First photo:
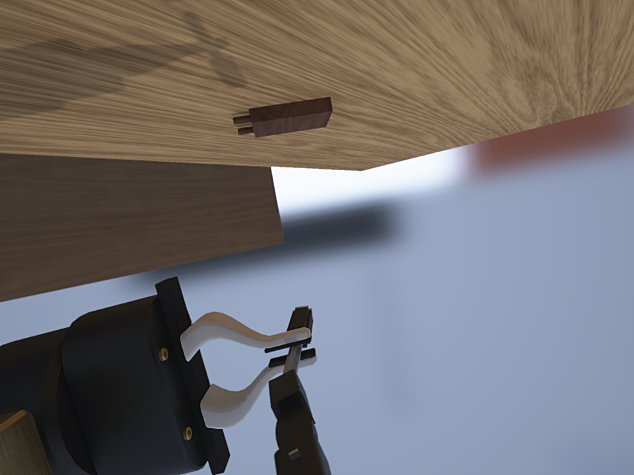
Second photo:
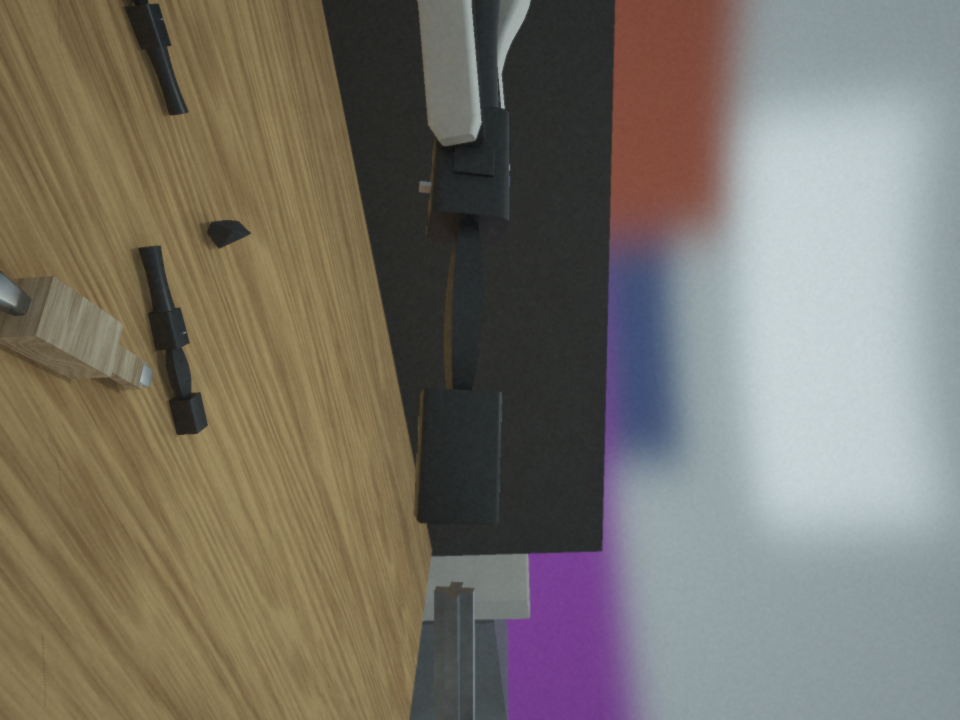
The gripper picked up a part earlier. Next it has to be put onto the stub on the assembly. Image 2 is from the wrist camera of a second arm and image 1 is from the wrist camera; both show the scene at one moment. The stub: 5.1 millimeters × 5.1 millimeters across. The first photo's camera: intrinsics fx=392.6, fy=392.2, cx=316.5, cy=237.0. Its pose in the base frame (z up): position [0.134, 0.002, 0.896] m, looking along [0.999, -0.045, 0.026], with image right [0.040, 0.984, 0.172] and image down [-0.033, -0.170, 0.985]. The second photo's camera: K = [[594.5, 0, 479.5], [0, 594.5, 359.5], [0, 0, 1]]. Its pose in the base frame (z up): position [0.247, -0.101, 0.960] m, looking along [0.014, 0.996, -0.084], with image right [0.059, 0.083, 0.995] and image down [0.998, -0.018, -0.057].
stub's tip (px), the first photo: (289, 375)
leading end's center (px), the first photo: (287, 387)
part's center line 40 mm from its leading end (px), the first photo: (301, 459)
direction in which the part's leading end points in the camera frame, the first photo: [-0.17, -0.07, 0.98]
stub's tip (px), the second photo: (454, 589)
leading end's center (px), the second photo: (453, 520)
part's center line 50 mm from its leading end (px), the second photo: (468, 167)
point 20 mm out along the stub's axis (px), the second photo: (453, 437)
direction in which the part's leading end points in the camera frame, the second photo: [-0.03, 0.98, -0.17]
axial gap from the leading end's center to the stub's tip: 9.1 mm
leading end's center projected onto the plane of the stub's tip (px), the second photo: (454, 589)
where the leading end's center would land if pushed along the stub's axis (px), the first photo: (289, 375)
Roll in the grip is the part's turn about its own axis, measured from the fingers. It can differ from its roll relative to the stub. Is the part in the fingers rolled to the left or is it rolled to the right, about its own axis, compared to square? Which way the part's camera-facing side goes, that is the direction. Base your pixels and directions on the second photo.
right
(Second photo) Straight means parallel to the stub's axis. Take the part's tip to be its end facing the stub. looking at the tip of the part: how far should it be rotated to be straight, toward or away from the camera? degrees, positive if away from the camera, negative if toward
+11.0°
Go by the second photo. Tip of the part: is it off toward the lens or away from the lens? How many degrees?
Toward the lens, 11.0°
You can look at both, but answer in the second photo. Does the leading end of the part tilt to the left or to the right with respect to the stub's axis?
left
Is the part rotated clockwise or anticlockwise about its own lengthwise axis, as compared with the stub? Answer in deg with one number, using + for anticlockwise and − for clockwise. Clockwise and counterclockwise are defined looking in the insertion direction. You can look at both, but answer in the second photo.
15.9
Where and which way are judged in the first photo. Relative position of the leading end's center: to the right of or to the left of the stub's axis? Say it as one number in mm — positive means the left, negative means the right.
0.0
